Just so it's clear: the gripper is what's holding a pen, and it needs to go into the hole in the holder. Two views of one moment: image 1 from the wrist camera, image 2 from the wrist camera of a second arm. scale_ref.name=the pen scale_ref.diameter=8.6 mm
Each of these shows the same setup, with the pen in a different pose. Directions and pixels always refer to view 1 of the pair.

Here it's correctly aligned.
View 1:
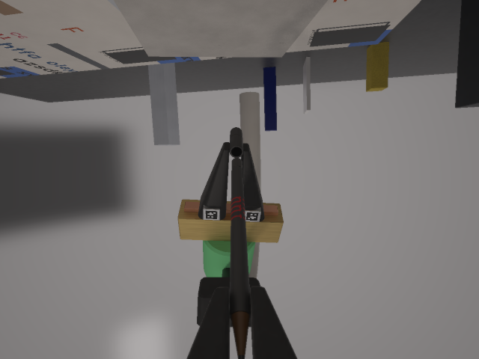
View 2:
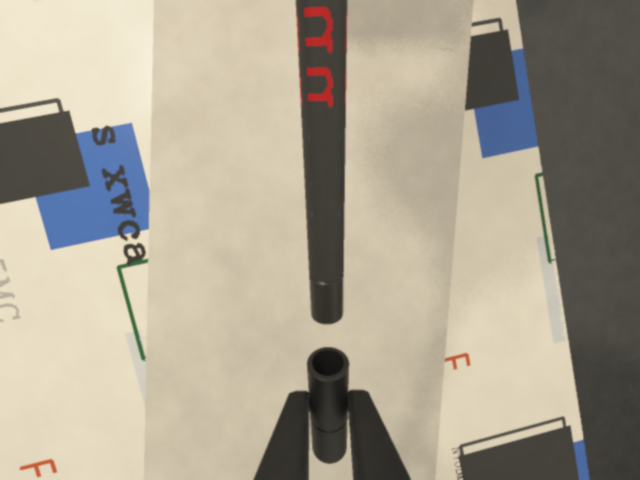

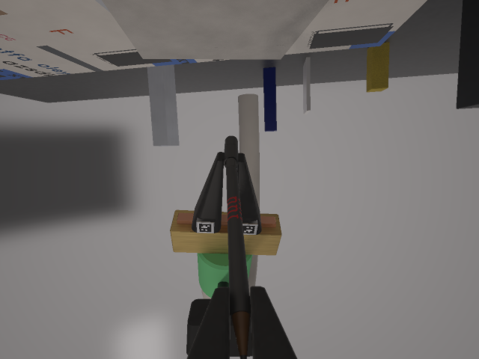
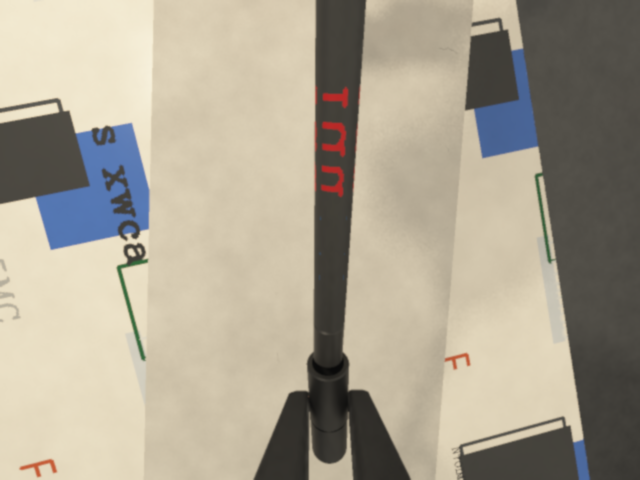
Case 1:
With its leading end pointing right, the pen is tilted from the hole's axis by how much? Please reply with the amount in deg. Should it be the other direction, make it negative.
-2
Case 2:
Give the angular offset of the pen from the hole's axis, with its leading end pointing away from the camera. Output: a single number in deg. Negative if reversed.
0

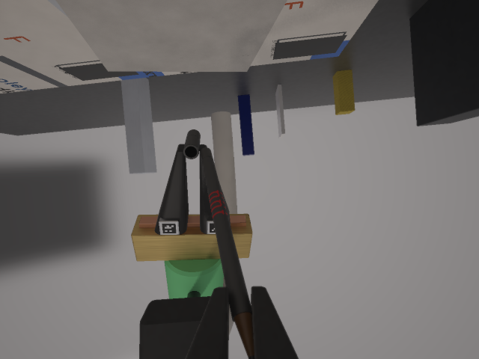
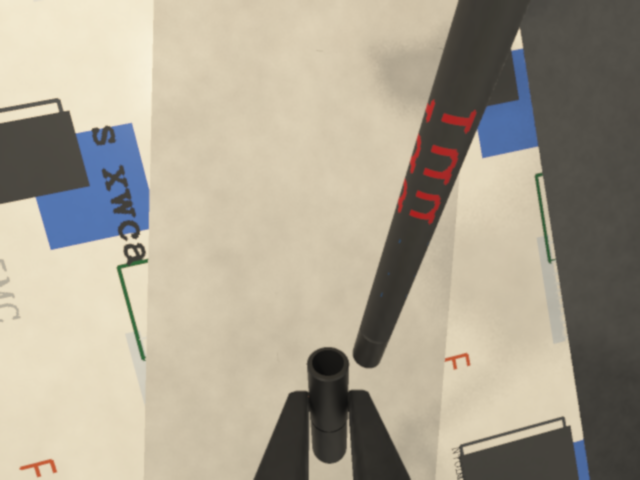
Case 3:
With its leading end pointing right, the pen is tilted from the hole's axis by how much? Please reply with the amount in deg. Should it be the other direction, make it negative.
-8
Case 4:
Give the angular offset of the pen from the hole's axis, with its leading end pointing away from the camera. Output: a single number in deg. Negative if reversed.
-10

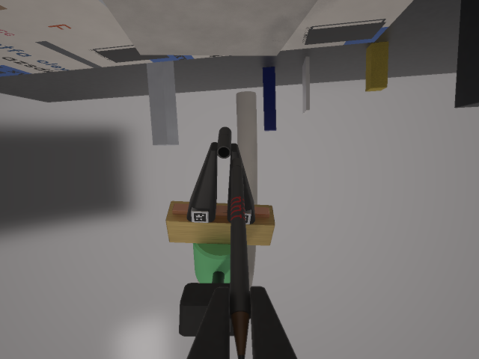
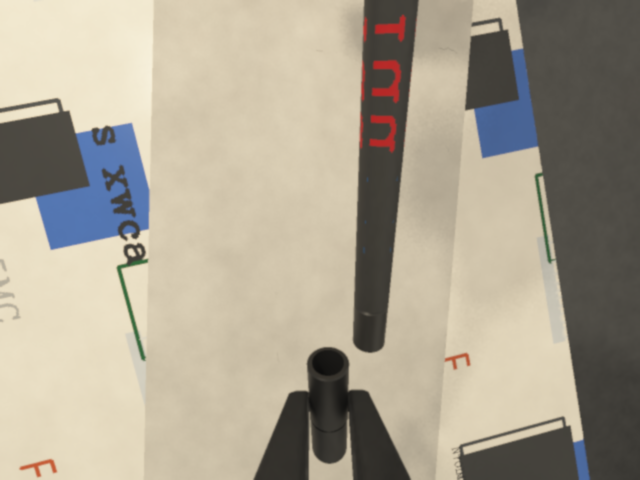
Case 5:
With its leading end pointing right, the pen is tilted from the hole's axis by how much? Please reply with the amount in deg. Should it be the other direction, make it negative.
0
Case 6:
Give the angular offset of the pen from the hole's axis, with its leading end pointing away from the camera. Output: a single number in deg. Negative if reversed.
0

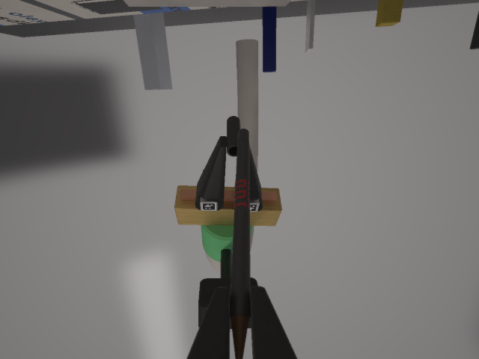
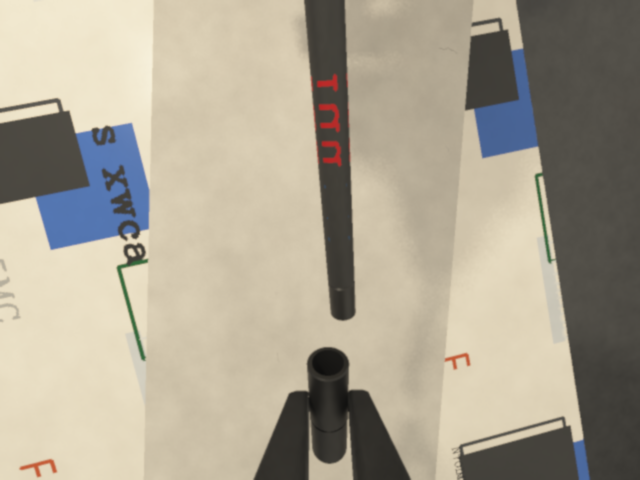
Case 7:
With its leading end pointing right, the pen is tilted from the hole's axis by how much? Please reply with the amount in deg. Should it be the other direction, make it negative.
3
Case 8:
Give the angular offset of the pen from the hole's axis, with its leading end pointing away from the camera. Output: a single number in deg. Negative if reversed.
0
